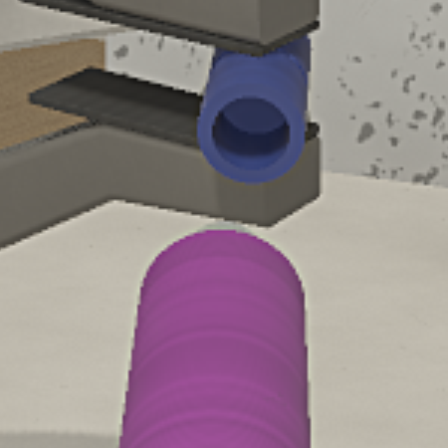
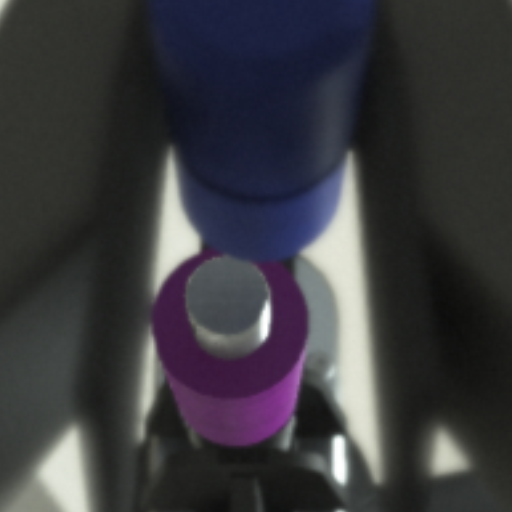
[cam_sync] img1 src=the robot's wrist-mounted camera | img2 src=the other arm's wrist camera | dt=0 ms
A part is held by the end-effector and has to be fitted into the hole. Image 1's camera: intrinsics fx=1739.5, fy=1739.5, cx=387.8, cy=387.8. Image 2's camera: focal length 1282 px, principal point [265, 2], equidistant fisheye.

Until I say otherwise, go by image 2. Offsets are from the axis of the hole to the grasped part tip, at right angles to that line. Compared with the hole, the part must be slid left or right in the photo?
Right

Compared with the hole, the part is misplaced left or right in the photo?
Left

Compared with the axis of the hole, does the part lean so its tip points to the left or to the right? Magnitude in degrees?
0.2° left

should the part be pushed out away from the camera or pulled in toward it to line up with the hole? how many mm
pushed out away from the camera, 1.0 mm

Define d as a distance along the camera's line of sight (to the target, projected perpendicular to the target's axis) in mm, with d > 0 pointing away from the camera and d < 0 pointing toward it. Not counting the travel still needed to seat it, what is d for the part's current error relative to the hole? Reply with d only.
-1.0

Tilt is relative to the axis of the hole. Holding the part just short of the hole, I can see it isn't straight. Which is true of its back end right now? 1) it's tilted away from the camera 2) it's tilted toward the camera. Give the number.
1

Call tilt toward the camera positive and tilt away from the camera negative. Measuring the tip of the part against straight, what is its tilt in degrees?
+2.7°
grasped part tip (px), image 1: [224, 254]
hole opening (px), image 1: [251, 133]
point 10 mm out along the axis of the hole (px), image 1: [244, 178]
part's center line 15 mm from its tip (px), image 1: [220, 342]
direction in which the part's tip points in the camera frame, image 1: [-0.06, -0.50, 0.86]
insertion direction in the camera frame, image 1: [-0.01, -0.51, 0.86]
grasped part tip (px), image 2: [227, 295]
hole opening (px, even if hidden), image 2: [260, 184]
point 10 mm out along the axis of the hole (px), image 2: [259, 238]
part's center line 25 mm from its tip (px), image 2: [233, 358]
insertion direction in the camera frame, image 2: [0.01, -0.49, -0.87]
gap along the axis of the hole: 20.1 mm
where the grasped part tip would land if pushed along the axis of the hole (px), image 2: [220, 201]
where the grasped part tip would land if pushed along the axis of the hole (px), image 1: [239, 157]
